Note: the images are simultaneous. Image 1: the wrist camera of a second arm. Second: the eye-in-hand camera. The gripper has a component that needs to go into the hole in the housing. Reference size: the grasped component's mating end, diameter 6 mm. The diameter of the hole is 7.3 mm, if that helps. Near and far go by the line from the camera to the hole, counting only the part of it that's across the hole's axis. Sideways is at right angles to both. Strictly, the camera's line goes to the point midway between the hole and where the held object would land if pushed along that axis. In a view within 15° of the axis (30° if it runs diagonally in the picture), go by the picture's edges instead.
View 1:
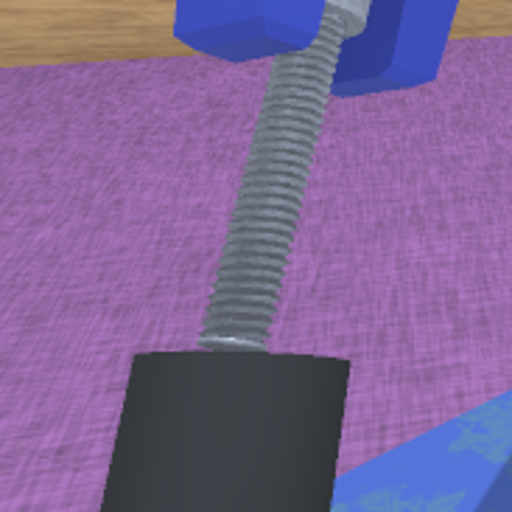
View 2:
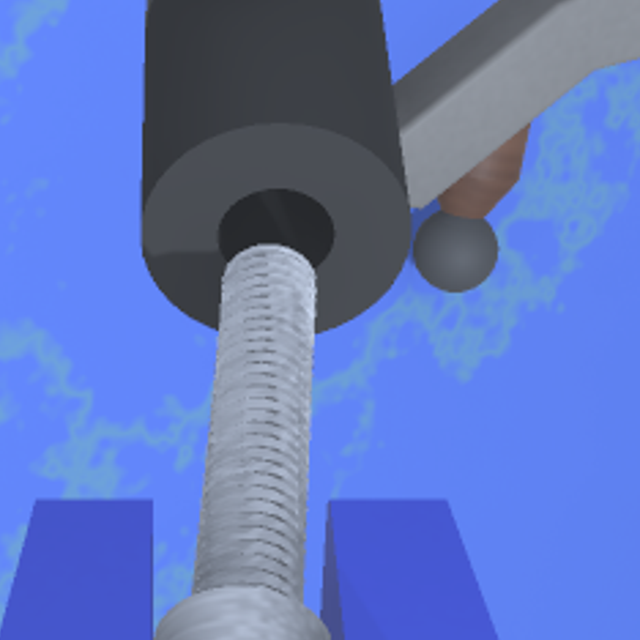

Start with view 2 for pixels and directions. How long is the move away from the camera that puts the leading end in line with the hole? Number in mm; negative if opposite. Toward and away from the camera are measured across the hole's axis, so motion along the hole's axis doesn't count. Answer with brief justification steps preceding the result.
View 2: leading end at (270, 279), hole at (276, 236)
View 1: leading end at (231, 348), hole at (246, 359)
Let g be the gap along the axis, d the offset away from view 2's camera, and s the offset to the right in view 2
s ≈ -0.5 mm
In view 2 it looks 2.7 mm out along the axis: 0.61 g + 0.8 d = 2.7
In view 1 it looks 0.9 mm out along the axis: 1.0 g - 0.05 d + 0.04 s = 0.9
Solving: g = 1.0 mm, d = 2.6 mm
Answer: -2.6
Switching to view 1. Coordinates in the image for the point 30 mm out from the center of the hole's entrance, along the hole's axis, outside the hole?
(305, 27)
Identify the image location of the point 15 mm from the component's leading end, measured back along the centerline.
(275, 178)
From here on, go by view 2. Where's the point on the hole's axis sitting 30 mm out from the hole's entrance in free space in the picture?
(296, 589)
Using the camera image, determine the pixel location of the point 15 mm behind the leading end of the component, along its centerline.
(258, 438)
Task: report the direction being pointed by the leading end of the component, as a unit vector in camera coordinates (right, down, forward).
[0.08, -0.63, 0.77]
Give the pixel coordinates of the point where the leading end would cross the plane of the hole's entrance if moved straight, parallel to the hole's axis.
(269, 269)
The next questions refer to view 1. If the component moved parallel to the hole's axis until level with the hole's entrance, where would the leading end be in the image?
(229, 361)
